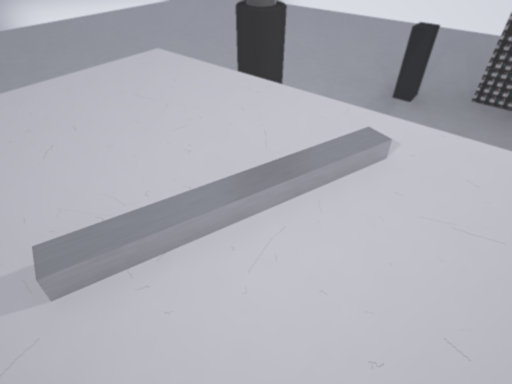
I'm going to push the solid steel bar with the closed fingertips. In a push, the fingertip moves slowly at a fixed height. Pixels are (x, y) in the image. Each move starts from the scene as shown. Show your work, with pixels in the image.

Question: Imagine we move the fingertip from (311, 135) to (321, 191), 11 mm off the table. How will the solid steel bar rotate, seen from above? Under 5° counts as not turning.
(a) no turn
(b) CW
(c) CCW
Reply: Center of mass: (248, 192)
Looking along the push, its line passes 42 mm left of the center of mass.
Pushing on the left turns it clockwise.
Answer: b

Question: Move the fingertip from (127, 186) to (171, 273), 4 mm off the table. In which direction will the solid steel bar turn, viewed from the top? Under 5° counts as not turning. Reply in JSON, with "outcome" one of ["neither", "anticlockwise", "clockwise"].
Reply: Center of mass: (248, 192)
Looking along the push, its line passes 58 mm right of the center of mass.
Pushing on the right turns it counterclockwise.
Answer: {"outcome": "anticlockwise"}

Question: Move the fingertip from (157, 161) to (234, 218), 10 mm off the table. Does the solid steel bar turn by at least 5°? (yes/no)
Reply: Center of mass: (248, 192)
Looking along the push, its line passes 22 mm right of the center of mass.
Pushing on the right turns it counterclockwise.
Answer: yes

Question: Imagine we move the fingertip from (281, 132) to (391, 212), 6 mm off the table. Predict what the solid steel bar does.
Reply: Center of mass: (248, 192)
Looking along the push, its line passes 60 mm left of the center of mass.
Pushing on the left turns it clockwise.
Answer: It slides, and turns clockwise by about 35° (seen from above).

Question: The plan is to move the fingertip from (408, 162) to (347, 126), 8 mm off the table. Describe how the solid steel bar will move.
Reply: Center of mass: (248, 192)
Looking along the push, its line passes 106 mm right of the center of mass.
Pushing on the right turns it counterclockwise.
Answer: It slides, and turns counterclockwise by about 20° (seen from above).

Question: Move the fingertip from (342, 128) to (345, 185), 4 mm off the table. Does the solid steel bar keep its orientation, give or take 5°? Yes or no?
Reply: Center of mass: (248, 192)
Looking along the push, its line passes 57 mm left of the center of mass.
Pushing on the left turns it clockwise.
Answer: No
